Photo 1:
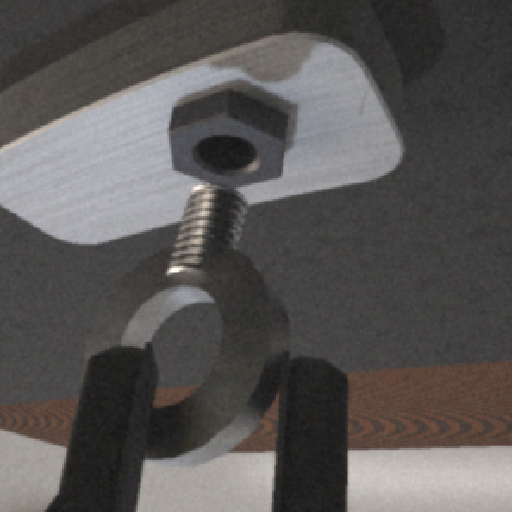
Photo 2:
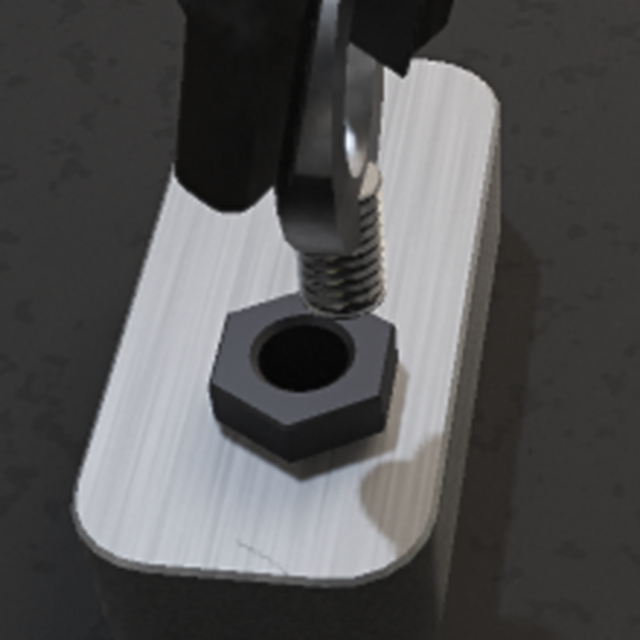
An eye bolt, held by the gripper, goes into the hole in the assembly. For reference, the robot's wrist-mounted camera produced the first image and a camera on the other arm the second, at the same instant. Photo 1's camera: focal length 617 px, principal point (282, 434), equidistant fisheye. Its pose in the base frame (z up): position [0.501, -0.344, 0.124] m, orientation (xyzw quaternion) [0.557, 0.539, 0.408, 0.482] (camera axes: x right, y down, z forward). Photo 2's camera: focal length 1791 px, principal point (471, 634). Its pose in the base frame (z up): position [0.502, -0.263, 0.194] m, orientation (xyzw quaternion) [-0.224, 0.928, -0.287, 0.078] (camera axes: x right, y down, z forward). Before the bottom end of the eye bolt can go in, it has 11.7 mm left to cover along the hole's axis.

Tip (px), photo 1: (219, 197)
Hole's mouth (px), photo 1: (226, 156)
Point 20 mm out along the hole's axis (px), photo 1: (211, 275)
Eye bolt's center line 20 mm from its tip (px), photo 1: (181, 341)
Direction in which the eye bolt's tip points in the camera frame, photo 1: [0.20, -0.97, 0.15]
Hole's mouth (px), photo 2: (302, 352)
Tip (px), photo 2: (342, 294)
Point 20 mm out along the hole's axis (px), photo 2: (281, 193)
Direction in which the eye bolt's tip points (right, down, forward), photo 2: [-0.01, 0.68, 0.74]
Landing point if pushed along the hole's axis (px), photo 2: (352, 384)
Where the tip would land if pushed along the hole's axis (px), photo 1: (229, 129)
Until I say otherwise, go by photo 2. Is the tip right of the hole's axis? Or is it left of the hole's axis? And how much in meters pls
0.0043 m right
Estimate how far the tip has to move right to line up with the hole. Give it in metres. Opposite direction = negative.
-0.0043
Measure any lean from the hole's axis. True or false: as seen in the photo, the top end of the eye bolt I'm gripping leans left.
False
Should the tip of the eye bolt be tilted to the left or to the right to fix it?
The tip should be tilted to the right.
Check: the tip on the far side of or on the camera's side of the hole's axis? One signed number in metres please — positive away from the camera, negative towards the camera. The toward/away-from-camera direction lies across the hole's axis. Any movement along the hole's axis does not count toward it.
-0.0047
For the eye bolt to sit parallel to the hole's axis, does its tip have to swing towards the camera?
No
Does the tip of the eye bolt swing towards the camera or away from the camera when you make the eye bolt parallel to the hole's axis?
Away
